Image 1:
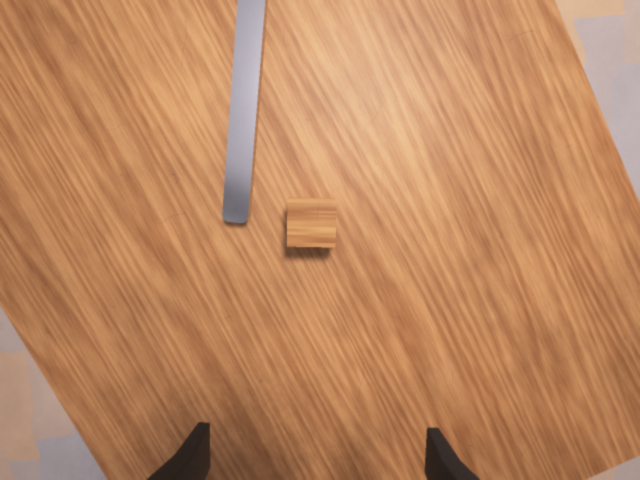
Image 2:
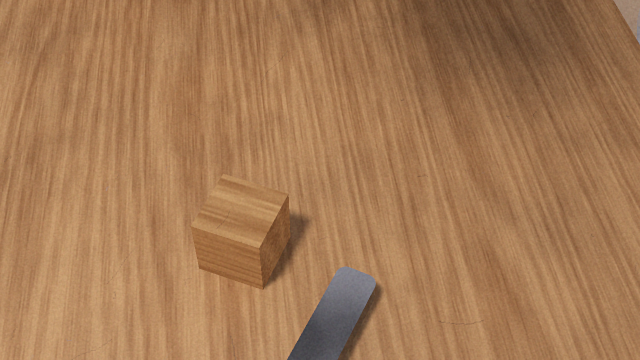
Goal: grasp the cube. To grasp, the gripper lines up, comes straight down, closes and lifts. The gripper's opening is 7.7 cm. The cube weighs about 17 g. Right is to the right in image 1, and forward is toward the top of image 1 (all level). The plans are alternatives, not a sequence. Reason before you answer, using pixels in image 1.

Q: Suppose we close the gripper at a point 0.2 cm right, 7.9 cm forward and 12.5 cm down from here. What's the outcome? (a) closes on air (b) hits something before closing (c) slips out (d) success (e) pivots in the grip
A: Open fingertips: (263, 209) and (382, 212)
Their height above the table: 1.9 cm
Way in: clear.
The fingers overlap it by 1.2 cm from their tips.
Width at the pads: 2.9 cm
Once gripped, the pads press on it head-on.
Weight: about 17 g
Center of mass: (312, 221), 0.9 cm horizontally from the middle of where it's gripped
The pads can hold that.
Answer: d

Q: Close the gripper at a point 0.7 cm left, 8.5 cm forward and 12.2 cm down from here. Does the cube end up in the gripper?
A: Open fingertips: (248, 201) and (368, 204)
Their height above the table: 2.2 cm
Way in: clear.
The fingers overlap it by 0.8 cm from their tips.
Width at the pads: 2.9 cm
Once gripped, the pads press on it head-on.
Weight: about 17 g
Center of mass: (312, 221), 1.1 cm horizontally from the middle of where it's gripped
The pads can hold that.
Answer: Yes.

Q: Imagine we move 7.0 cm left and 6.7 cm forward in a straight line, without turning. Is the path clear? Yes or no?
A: Path of the gripper's tip: (317, 448) to (111, 261)
Height above the table: 14.4 cm to 14.4 cm
Nothing is in the way.
Answer: Yes

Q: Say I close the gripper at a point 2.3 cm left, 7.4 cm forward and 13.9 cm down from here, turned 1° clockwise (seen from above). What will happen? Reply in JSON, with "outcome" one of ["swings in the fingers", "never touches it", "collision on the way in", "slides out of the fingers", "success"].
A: Open fingertips: (230, 215) and (342, 219)
Their height above the table: 0.5 cm
Way in: a finger hits the wrench at (228, 202).
Answer: {"outcome": "collision on the way in"}

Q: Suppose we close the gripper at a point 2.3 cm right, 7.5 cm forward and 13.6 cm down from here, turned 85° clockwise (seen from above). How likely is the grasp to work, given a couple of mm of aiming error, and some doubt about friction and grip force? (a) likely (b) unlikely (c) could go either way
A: Open fingertips: (350, 159) and (356, 272)
Their height above the table: 0.8 cm
Way in: clear.
Between the pads: nothing. They close 0.3 cm to the side of it.
Answer: b
